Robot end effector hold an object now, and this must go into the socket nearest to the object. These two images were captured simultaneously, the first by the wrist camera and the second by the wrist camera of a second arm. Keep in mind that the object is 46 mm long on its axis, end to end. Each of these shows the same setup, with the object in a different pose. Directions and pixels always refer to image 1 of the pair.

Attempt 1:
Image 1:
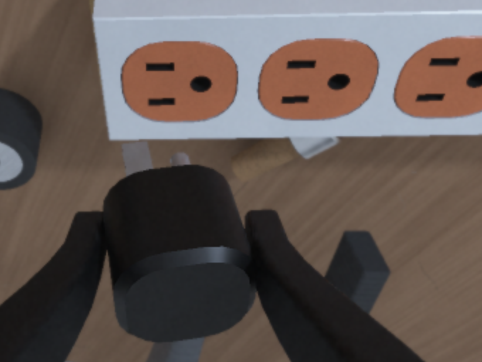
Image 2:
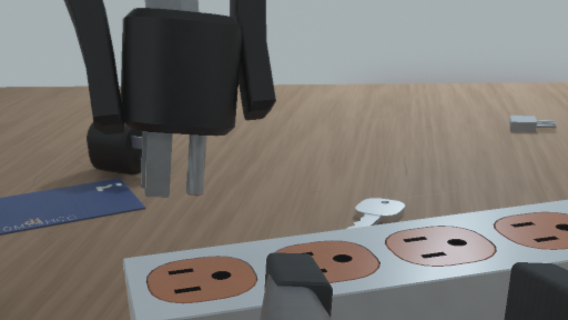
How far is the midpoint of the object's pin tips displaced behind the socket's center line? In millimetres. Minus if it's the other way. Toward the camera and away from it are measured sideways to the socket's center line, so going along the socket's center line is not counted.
1
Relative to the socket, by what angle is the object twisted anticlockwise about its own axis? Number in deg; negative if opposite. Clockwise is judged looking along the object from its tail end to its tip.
0
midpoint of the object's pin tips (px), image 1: (156, 161)
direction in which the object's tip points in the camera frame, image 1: [-0.15, -0.69, 0.71]

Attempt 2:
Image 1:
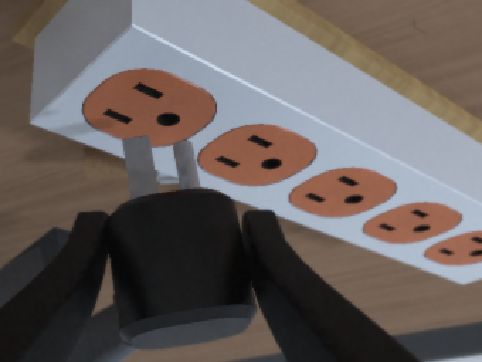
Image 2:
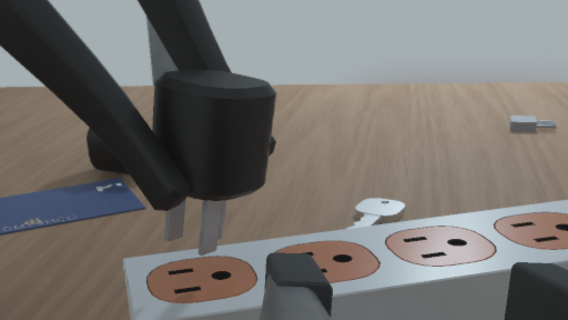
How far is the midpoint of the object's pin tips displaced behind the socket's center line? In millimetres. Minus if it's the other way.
0
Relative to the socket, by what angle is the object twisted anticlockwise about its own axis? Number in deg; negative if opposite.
39
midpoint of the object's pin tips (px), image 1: (158, 147)
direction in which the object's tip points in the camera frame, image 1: [-0.16, -0.92, 0.36]

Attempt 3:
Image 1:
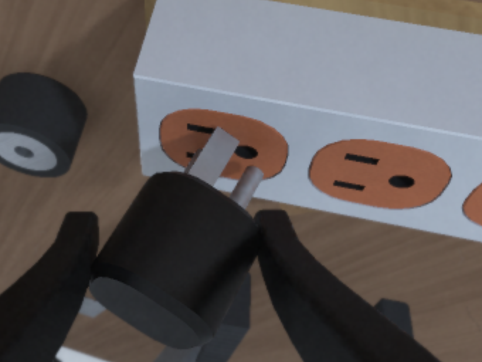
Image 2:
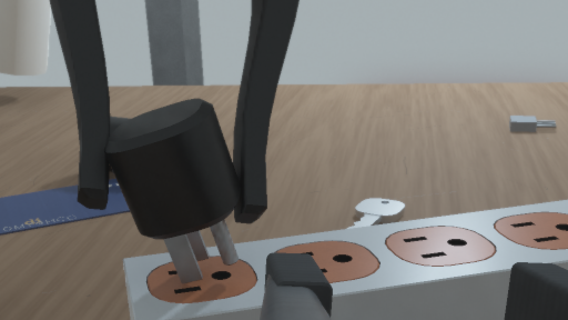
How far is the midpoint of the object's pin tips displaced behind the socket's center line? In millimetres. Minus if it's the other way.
-1
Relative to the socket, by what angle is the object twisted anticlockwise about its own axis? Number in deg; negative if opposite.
-20
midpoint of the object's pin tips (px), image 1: (235, 157)
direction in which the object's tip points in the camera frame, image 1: [0.48, -0.77, 0.42]

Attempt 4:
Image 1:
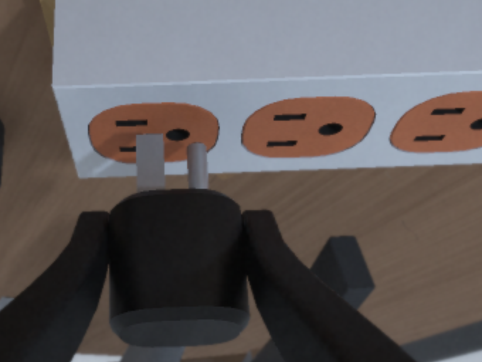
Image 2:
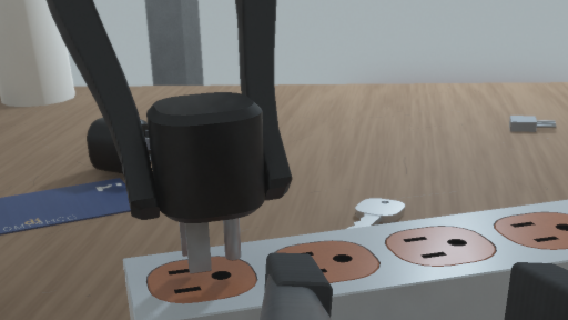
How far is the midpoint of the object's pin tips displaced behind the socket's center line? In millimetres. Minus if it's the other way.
-2
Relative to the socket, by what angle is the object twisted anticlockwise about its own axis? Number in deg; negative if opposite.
0
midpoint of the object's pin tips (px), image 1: (171, 146)
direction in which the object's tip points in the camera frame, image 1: [-0.03, -0.92, 0.40]

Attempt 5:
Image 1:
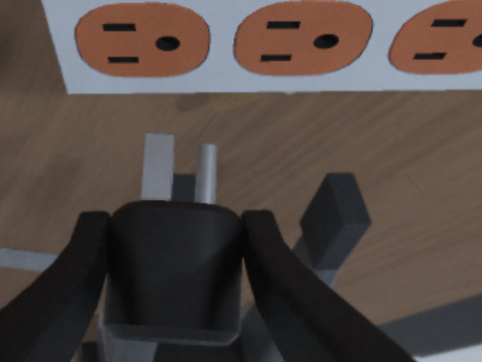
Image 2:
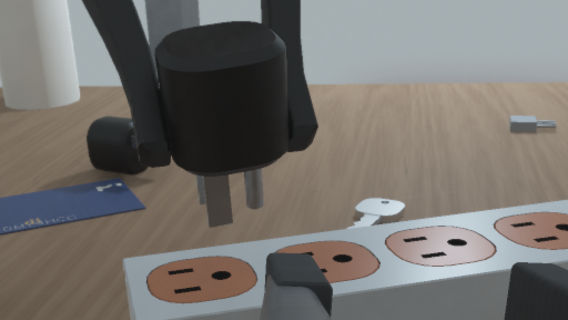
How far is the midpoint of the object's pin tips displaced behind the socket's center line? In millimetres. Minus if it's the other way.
8
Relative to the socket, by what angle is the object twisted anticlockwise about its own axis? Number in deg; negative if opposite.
0
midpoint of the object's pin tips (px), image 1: (182, 144)
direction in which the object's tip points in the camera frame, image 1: [0.06, -0.97, 0.23]
